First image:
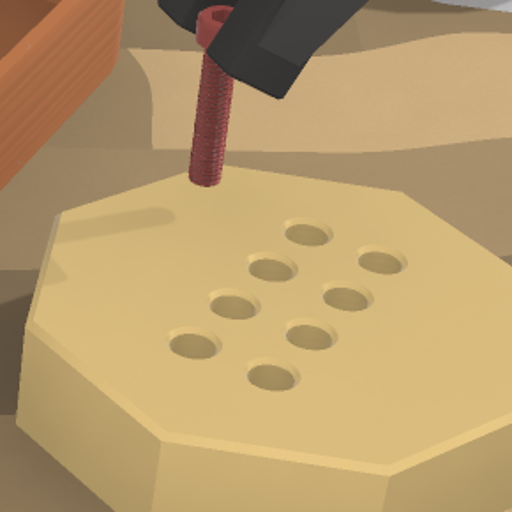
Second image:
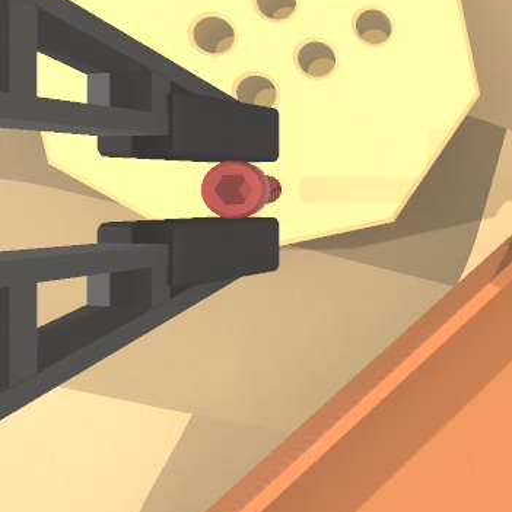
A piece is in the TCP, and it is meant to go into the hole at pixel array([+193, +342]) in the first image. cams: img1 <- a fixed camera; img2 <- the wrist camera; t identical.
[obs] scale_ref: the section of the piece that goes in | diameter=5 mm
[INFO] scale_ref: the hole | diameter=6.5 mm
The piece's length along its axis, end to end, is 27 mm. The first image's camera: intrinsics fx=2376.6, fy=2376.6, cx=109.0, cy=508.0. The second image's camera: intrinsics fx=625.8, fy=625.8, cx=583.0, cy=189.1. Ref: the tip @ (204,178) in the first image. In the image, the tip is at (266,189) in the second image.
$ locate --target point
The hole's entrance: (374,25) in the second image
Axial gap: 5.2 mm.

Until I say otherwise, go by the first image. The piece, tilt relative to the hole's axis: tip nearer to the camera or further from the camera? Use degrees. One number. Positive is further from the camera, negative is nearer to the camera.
+1
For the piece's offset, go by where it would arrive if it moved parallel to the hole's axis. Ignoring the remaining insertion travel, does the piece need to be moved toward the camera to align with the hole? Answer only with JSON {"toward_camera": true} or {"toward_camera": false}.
{"toward_camera": true}
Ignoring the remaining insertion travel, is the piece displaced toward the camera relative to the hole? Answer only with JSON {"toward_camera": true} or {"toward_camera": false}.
{"toward_camera": false}
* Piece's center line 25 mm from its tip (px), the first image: (224,26)
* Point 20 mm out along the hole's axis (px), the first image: (212,218)
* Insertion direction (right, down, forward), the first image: [-0.10, 0.78, 0.62]
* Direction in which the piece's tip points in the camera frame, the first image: [-0.09, 0.77, 0.63]
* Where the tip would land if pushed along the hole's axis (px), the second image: (271,189)
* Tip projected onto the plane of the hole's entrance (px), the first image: (200,208)
